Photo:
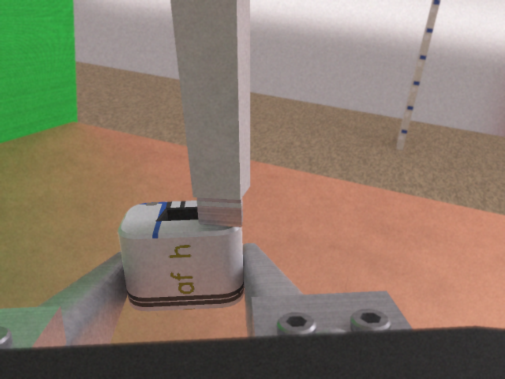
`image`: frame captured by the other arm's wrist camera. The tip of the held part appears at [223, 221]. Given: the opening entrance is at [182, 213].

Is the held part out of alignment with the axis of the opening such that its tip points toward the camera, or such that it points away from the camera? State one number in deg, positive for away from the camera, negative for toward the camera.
-4

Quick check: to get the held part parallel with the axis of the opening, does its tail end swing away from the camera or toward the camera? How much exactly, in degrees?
4 deg toward

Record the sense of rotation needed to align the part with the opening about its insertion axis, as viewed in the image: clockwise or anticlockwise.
anticlockwise

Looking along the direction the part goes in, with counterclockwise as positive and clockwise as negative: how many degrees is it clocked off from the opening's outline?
-16°

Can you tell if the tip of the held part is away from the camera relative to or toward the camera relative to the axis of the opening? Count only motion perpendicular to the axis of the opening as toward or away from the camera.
toward

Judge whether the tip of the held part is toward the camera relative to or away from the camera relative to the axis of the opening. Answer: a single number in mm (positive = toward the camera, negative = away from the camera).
+5.2

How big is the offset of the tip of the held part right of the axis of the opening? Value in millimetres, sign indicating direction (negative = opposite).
+7.6

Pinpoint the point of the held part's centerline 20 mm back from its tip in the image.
[217, 110]

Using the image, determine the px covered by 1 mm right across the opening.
5.3

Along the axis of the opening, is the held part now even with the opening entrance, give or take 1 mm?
yes

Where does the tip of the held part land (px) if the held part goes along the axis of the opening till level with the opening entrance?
[224, 222]

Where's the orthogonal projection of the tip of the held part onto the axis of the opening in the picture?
[181, 211]
